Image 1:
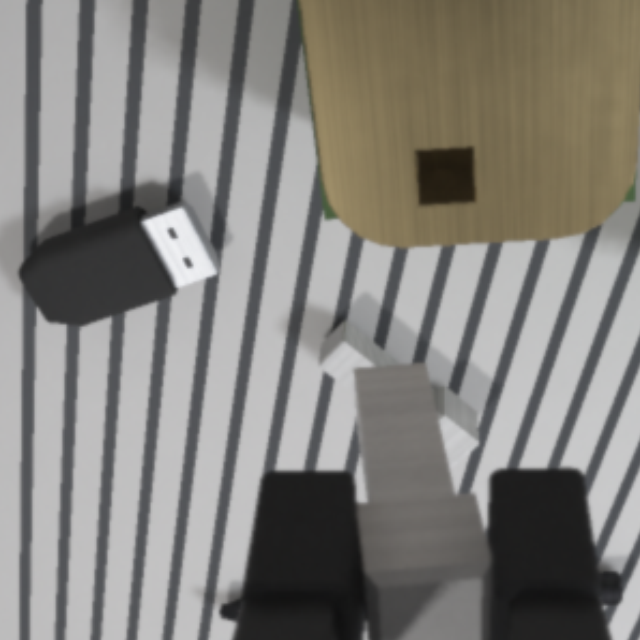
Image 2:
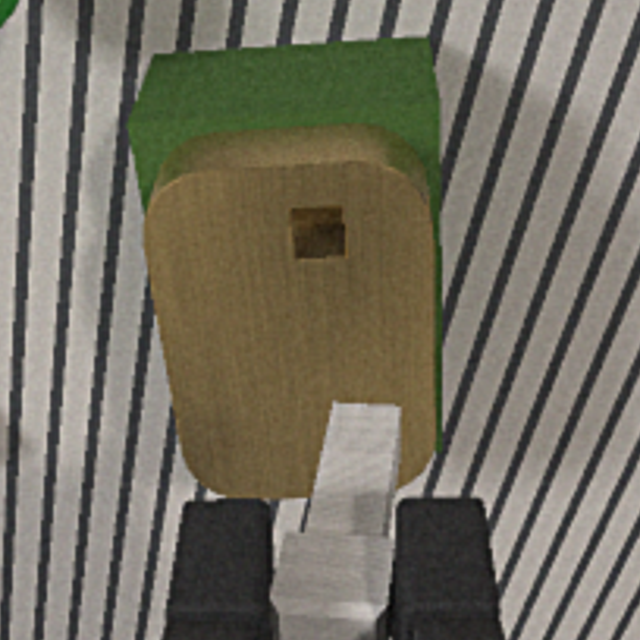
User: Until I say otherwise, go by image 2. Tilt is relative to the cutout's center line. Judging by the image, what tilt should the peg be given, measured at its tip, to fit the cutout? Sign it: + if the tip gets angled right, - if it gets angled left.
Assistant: -7°
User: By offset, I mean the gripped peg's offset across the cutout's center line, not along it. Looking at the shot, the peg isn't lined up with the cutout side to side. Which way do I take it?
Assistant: Left
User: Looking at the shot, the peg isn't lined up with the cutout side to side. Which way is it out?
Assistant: Right
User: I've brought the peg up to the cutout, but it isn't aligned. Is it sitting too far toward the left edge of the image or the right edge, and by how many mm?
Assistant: The right edge, 6 mm
